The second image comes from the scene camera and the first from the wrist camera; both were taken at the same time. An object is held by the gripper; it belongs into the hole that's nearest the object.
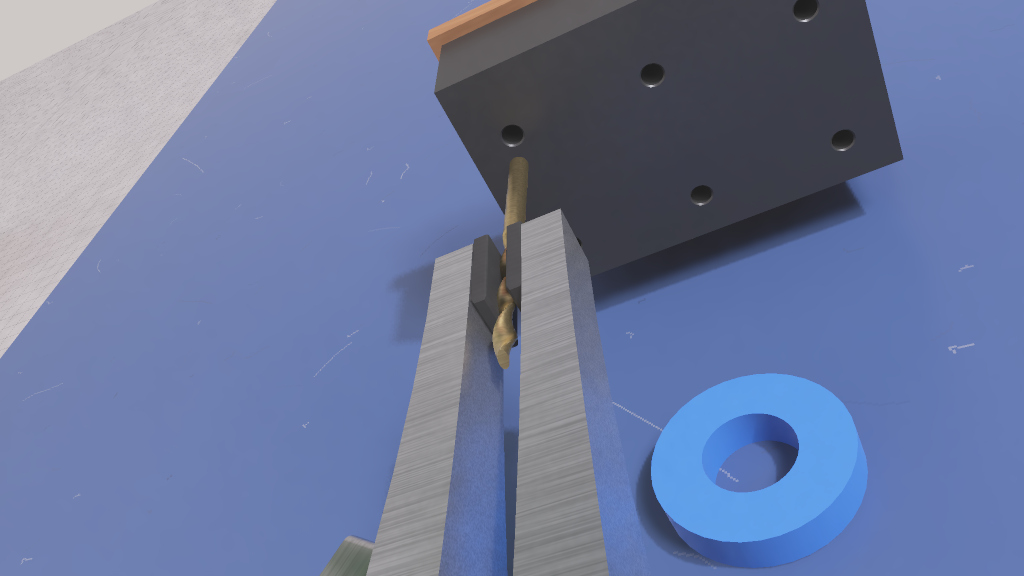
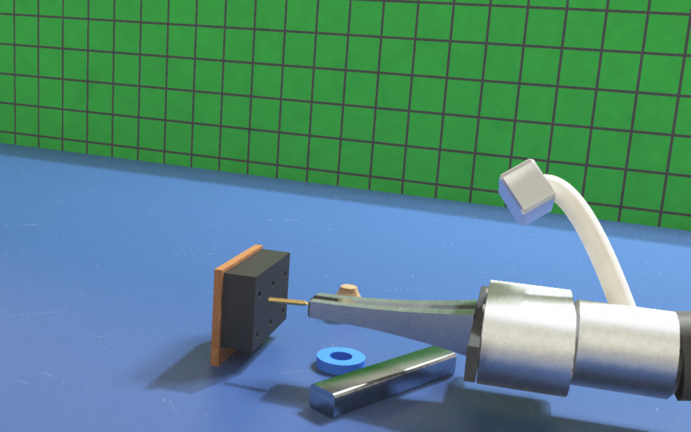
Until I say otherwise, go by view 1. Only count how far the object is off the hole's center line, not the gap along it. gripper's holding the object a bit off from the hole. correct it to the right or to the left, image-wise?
to the left

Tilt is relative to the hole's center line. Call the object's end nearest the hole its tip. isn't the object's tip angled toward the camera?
no

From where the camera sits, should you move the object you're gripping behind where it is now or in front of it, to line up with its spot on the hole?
In front

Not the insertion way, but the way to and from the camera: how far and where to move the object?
2.4 mm closer to the camera

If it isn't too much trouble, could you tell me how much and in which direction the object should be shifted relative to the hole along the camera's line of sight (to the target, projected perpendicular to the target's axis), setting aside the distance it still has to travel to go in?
2.4 mm toward the camera

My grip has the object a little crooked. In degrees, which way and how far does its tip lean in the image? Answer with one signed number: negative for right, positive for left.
-2°

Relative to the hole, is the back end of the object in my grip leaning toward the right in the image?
No

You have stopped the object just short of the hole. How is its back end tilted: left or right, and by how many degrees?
Left, 2°
